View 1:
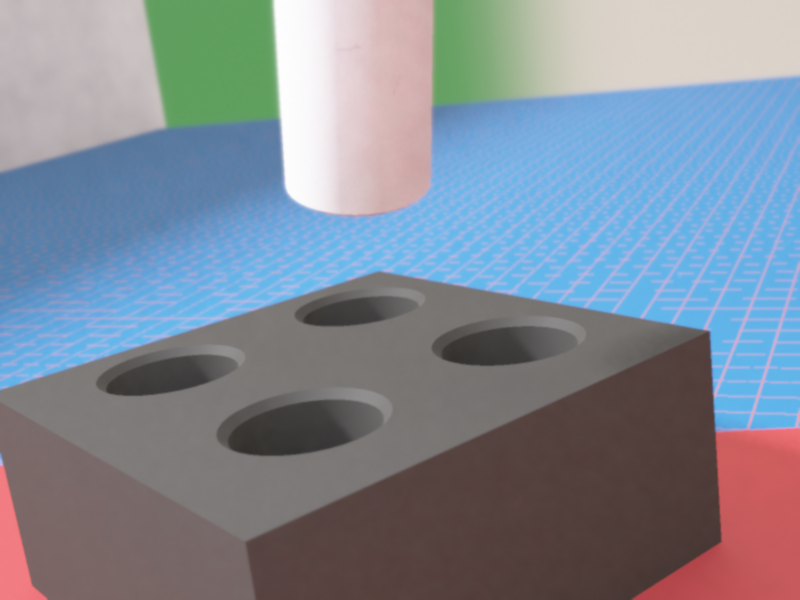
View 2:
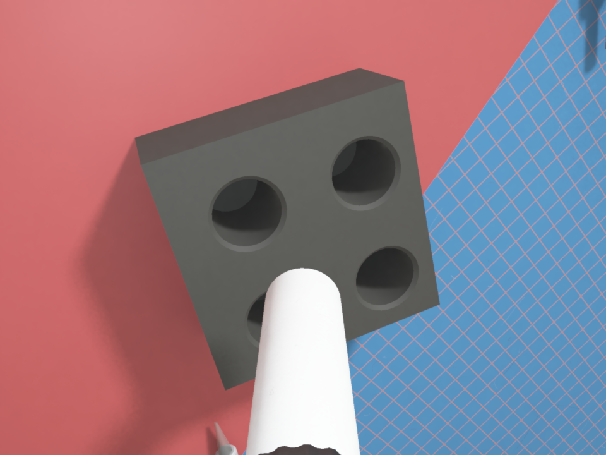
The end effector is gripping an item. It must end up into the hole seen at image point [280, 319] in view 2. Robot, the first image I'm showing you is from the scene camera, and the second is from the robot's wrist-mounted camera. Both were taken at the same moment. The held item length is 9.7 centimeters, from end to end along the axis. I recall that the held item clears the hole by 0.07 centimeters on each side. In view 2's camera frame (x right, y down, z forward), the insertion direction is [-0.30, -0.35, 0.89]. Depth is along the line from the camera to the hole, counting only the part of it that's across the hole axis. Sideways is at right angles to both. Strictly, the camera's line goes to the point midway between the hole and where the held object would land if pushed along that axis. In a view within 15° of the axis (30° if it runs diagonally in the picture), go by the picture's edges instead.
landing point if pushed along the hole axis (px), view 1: [384, 375]
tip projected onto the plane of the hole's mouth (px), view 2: [275, 259]
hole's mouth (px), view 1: [508, 339]

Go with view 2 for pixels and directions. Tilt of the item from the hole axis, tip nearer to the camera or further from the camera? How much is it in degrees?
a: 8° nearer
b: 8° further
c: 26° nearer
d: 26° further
b

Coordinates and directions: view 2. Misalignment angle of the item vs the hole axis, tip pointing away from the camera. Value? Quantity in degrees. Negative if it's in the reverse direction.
8
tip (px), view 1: [358, 187]
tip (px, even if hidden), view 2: [303, 301]
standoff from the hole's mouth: 36.0 mm
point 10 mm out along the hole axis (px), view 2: [286, 332]
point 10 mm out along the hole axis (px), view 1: [503, 290]
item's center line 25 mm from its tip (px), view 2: [303, 340]
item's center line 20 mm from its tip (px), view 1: [356, 80]

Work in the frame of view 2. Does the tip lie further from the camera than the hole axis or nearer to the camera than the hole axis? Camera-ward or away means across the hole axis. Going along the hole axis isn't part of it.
nearer

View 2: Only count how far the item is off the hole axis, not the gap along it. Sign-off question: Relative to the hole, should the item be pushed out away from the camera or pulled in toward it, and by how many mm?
Out away from the camera, 25.5 mm

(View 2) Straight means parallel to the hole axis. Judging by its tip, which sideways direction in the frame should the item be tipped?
Left

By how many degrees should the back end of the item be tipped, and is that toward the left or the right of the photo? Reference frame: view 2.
15°, toward the right.

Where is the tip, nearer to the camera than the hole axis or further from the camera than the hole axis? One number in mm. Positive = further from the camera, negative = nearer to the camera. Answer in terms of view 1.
-13.1
